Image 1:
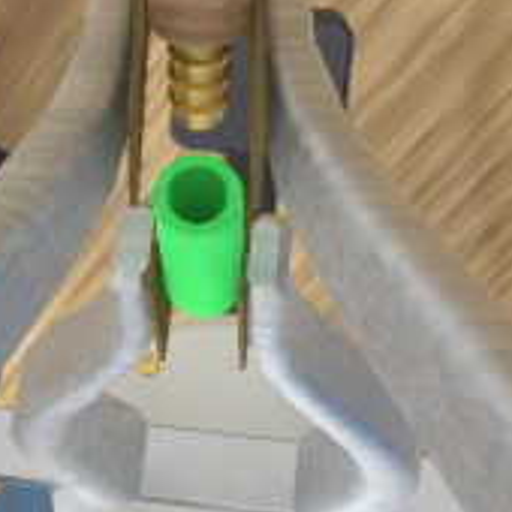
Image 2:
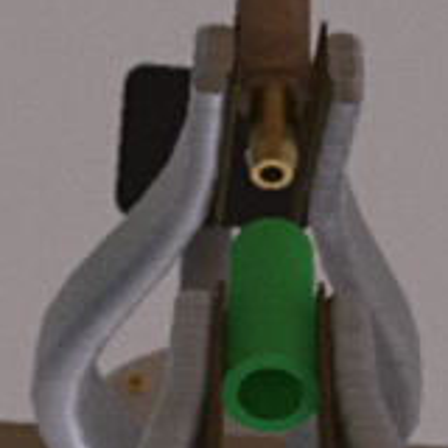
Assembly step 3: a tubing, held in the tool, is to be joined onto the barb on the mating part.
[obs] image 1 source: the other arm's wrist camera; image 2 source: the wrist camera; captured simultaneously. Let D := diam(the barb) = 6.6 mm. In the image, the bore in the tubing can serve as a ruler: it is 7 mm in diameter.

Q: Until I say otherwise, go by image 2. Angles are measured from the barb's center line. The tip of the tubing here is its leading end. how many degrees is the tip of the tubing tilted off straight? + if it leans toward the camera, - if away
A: -19°
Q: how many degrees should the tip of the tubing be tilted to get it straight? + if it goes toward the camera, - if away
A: +19°
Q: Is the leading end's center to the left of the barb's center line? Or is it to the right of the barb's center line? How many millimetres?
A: 0.0 mm
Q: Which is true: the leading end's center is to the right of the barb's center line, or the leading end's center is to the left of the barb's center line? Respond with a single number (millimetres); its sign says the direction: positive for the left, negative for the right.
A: 0.0
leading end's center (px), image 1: (197, 194)
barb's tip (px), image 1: (198, 112)
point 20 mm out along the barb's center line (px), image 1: (197, 234)
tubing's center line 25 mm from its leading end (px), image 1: (203, 270)
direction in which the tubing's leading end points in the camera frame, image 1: [-0.06, -0.49, -0.87]
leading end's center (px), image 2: (271, 253)
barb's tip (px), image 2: (271, 174)
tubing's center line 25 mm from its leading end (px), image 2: (270, 376)
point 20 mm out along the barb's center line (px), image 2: (271, 298)
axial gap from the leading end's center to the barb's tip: 13.1 mm
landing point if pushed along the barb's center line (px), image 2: (272, 174)
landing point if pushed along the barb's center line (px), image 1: (198, 112)
